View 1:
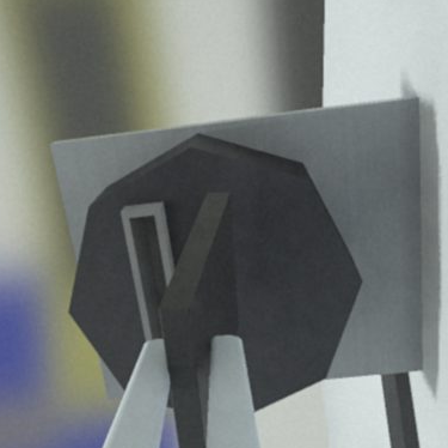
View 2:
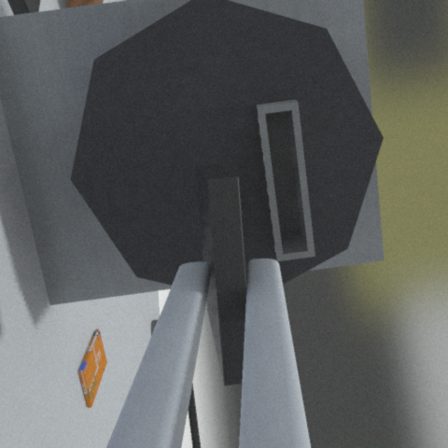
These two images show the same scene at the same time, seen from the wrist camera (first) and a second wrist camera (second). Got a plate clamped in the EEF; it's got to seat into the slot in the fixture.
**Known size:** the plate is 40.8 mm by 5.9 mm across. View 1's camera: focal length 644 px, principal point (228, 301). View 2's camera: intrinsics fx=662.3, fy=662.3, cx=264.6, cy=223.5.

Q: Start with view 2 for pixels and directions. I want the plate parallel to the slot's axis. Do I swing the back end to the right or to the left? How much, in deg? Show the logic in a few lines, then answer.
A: Leading end at (212, 238)
50 mm back along its center line: (227, 275)
If it were straight, that would be at (203, 312)
The difference has a component of 25.1 px to the right
At about 4.91 px/mm, that's 25.1 / 4.91 = 5.1 mm
Its back end leans asin(5.1 / 50) = 6° that way, so its leading end points to the left
So: left, 6°
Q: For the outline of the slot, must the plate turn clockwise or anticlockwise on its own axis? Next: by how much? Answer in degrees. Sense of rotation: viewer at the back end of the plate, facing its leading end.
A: anticlockwise, 4°
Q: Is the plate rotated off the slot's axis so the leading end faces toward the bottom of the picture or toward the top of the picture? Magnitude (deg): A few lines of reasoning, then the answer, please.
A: Leading end at (212, 238)
50 mm back along its center line: (227, 275)
If it were straight, that would be at (203, 312)
The difference has a component of 34.6 px toward the top of the picture
At about 4.55 px/mm, that's 34.6 / 4.55 = 7.6 mm
Its back end leans asin(7.6 / 50) = 9° that way, so its leading end points toward the bottom of the picture
So: down, 9°
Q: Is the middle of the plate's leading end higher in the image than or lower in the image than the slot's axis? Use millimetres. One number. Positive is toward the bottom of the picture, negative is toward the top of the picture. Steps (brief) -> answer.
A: Leading end at (212, 238), slot at (287, 184)
Gap along the axis ≈ 13.0 mm
Pushed straight in, it lands at (213, 224)
Its miss has a component of 39.3 px toward the bottom of the picture
Scale that way ≈ 3.29 px/mm
Offset = 39.3 / 3.29 = 11.9 mm
So: 11.9
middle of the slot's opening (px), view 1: (154, 284)
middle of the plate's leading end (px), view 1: (224, 261)
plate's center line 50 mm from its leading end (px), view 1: (191, 372)
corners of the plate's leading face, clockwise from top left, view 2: (195, 165), (216, 163), (228, 308), (207, 310)
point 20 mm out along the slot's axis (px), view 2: (292, 201)
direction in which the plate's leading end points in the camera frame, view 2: [-0.14, -0.13, 0.98]
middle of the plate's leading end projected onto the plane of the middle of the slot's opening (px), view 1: (225, 247)
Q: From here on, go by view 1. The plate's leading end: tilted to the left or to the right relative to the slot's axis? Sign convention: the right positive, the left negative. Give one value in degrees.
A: 3
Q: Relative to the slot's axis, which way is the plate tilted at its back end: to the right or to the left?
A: left
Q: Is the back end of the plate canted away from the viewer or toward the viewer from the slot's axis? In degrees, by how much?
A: away, 10°
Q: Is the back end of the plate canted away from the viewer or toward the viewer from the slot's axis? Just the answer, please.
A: away
